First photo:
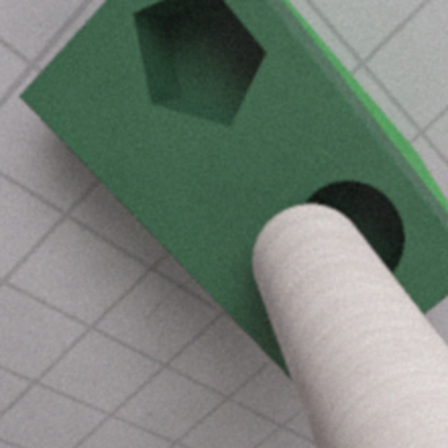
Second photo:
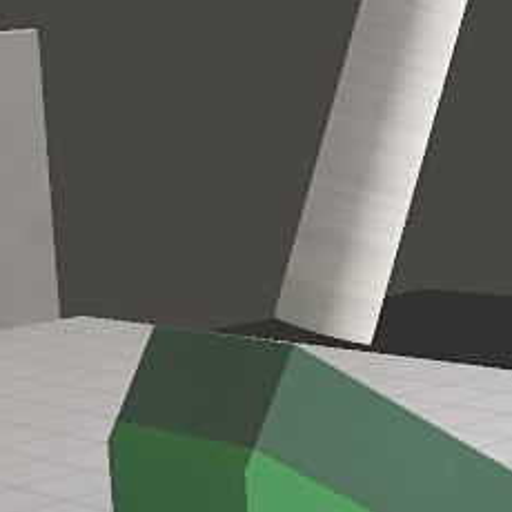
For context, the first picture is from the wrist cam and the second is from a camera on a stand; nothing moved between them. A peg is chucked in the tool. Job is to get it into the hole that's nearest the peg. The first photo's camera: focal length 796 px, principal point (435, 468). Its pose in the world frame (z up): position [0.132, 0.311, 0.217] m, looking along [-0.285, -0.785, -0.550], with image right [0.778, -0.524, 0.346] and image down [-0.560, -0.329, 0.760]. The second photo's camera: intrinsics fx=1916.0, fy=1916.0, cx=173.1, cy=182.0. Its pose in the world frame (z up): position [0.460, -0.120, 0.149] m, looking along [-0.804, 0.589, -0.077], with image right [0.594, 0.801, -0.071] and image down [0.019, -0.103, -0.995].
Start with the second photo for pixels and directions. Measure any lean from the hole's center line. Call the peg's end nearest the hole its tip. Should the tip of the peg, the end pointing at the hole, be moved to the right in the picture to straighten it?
No
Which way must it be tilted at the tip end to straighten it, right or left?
left
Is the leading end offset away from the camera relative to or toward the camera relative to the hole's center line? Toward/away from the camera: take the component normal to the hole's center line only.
away
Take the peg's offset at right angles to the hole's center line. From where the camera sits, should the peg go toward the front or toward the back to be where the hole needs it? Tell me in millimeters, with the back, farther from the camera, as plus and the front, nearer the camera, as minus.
-8.2 mm
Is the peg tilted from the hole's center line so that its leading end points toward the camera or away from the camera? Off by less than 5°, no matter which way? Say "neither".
away
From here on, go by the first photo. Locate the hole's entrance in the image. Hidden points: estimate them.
(350, 237)
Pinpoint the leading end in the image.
(310, 262)
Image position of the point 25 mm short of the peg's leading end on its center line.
(332, 301)
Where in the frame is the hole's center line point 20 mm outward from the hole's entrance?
(343, 256)
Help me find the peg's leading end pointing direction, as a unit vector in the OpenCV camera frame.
[-0.30, -0.53, 0.79]
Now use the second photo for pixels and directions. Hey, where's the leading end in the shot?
(322, 329)
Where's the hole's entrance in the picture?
(315, 377)
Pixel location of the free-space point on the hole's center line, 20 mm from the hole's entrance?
(343, 305)
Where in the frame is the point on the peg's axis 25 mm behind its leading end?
(348, 236)
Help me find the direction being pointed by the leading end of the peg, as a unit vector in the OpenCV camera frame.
[-0.27, 0.96, 0.03]
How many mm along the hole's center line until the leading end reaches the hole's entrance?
14.0 mm
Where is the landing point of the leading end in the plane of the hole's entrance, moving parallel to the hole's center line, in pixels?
(303, 379)
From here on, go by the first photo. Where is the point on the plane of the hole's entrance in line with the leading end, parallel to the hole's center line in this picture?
(317, 248)
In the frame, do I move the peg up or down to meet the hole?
up
